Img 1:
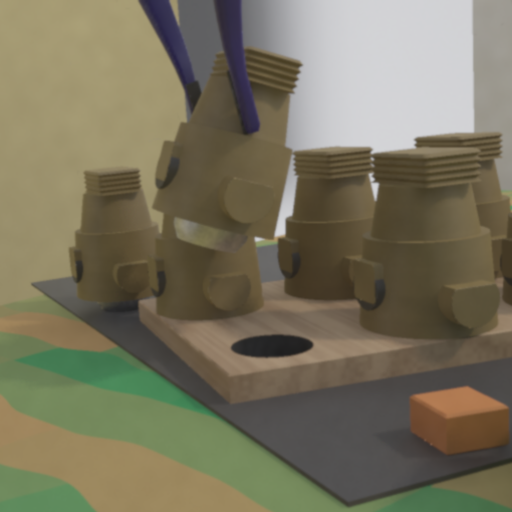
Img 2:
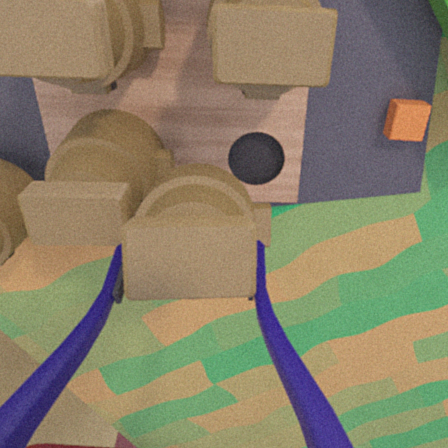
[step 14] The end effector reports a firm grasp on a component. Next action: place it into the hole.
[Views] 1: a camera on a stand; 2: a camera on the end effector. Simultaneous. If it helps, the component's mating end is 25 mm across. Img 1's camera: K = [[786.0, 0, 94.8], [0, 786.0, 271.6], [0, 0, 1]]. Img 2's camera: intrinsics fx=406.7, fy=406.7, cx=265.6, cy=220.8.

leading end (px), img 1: (206, 244)
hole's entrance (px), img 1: (271, 345)
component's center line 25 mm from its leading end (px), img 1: (226, 171)
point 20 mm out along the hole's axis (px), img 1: (267, 283)
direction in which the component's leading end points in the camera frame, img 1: [-0.24, 0.96, 0.16]
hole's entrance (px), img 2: (256, 159)
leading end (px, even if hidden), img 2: (200, 215)
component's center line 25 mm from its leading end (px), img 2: (197, 229)
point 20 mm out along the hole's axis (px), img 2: (258, 178)
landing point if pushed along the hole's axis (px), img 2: (204, 181)
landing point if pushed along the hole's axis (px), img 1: (213, 333)
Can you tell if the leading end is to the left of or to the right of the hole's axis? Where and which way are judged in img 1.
left
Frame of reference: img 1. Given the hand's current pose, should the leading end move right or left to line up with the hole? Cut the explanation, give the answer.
right
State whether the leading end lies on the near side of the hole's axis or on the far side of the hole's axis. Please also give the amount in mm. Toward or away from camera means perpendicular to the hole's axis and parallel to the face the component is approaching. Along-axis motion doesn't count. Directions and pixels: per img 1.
18.0 mm to the far side
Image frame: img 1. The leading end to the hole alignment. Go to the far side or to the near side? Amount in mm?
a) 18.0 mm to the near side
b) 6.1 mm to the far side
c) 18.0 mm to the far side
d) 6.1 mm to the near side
a
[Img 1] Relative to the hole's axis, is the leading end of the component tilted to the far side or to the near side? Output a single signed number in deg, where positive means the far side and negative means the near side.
-4
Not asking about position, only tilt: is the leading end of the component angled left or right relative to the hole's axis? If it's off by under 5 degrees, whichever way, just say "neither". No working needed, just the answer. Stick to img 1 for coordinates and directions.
left
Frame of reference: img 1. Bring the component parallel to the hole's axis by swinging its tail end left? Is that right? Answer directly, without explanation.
yes
